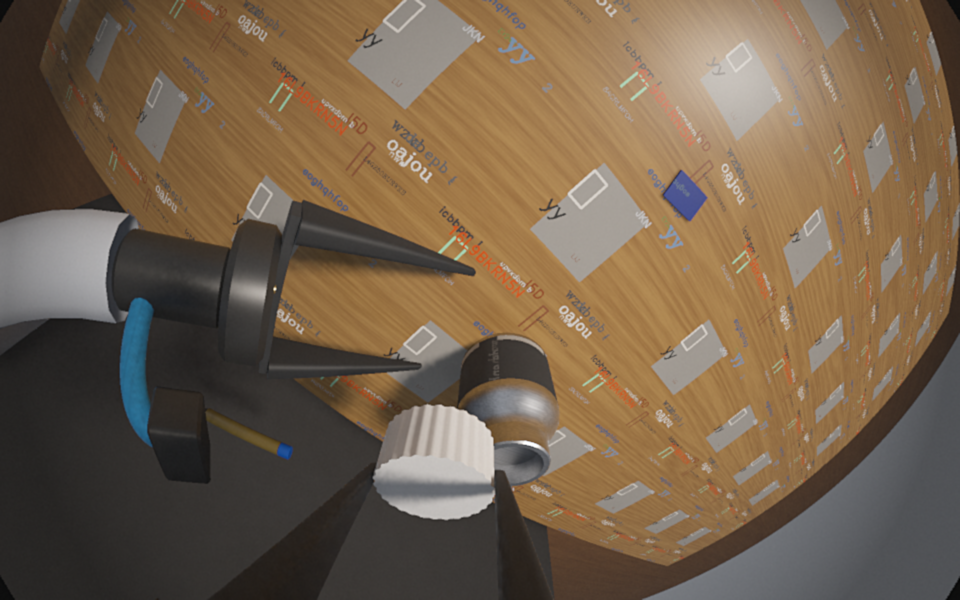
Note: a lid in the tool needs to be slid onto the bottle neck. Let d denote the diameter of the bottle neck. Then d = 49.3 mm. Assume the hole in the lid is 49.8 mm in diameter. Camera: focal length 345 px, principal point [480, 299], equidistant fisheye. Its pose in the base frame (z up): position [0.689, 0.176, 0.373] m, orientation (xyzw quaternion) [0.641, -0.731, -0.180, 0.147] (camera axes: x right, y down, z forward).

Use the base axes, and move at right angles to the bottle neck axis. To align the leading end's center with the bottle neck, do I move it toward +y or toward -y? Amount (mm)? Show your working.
Move to the right ≈ 39.8 mm, along [-0.15, -0.99, 0.00]
Move further from the camera ≈ 40.1 mm, along [-0.99, 0.15, 0.00]
y: 39.8 × -0.99 + 40.1 × 0.15 = -33.4 mm
=> 33.4 mm -y

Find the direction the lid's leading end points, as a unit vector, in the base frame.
[-0.02, 0.01, -1.00]

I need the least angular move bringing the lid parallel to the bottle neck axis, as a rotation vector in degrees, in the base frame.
[-1, -1, 0]

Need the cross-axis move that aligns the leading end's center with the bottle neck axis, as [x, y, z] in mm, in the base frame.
[-45.6, -33.3, 0.0]

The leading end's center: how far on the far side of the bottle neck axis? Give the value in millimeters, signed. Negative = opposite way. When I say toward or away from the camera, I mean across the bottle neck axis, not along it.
-40.1

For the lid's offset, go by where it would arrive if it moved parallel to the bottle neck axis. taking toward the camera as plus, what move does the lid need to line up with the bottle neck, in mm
-40.1 mm
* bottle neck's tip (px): [511, 466]
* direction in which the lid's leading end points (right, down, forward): [0.01, -0.43, 0.90]
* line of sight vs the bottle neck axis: 55°
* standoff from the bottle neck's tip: 14.7 mm
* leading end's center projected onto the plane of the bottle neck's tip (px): [442, 422]
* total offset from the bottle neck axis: 56.5 mm
